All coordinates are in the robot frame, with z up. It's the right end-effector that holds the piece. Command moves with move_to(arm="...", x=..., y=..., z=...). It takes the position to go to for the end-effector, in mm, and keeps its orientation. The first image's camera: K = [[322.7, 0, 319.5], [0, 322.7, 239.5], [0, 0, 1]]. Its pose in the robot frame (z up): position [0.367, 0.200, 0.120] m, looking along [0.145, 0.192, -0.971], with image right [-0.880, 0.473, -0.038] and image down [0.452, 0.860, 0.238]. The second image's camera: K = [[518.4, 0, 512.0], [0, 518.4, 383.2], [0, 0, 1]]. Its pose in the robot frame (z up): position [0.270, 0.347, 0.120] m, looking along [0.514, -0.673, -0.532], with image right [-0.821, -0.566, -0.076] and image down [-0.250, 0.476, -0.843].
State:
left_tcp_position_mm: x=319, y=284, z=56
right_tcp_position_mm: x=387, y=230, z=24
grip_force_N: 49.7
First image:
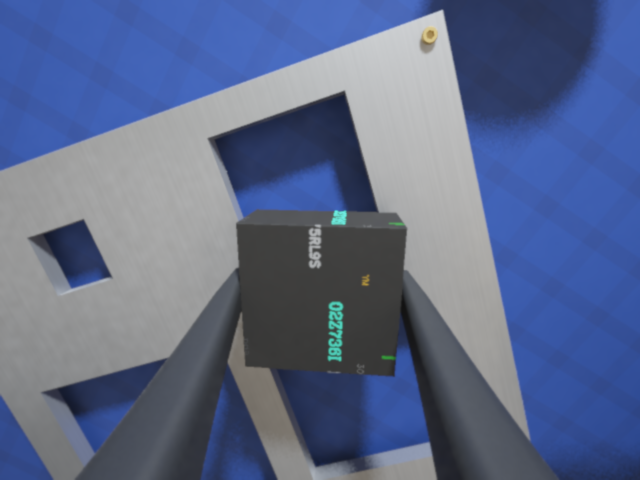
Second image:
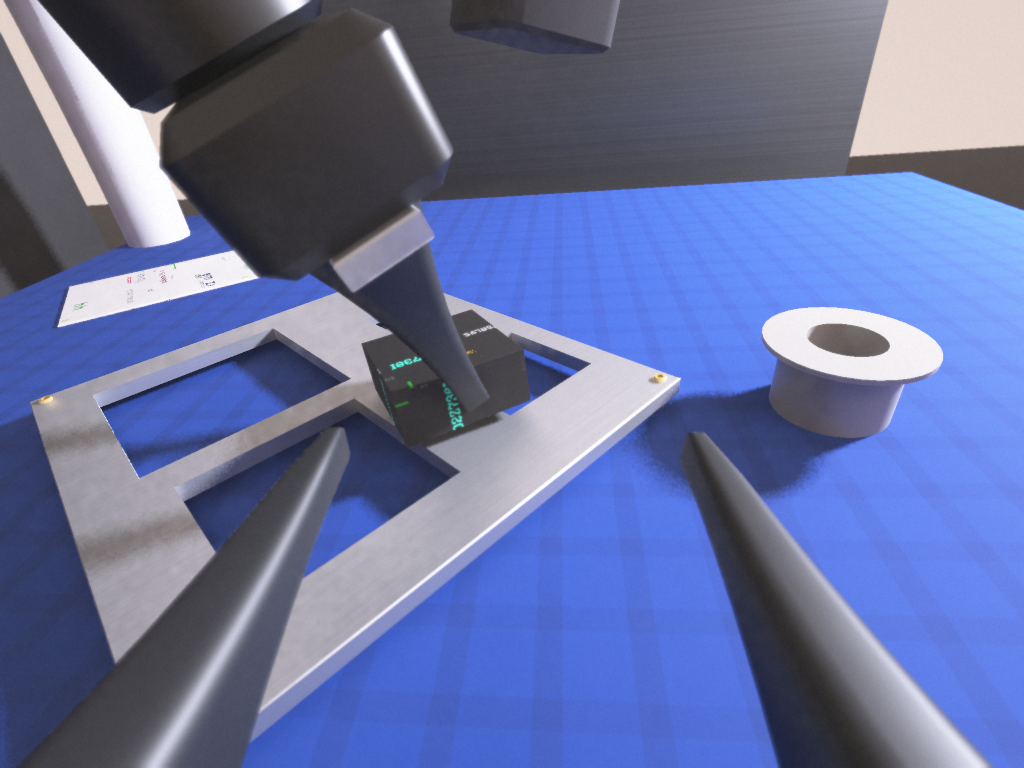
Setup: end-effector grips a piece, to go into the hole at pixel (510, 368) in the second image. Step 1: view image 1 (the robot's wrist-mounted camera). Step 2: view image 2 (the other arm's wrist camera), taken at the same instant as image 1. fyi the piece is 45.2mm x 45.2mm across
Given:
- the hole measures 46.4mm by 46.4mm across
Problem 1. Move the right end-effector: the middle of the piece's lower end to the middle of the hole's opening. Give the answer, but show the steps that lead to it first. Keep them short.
Now at x=387, y=230, z=24
Move by x=-6, y=-31, z=-3
x: 387 - 6 = 381
y: 230 - 31 = 199
z: 24 - 3 = 21
Answer: move_to(arm="right", x=381, y=199, z=21)
